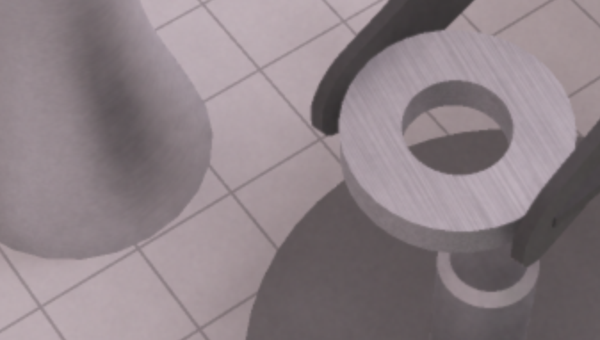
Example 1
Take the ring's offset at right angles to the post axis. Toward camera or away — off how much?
13 mm away from the camera.

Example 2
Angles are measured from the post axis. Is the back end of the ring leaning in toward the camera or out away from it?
toward

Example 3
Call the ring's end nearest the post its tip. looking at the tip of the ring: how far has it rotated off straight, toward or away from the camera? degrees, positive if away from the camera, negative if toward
+2.5°

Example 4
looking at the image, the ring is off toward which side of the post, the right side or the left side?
the left side

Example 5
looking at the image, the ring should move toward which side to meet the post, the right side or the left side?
the right side

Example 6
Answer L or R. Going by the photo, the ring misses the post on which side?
L
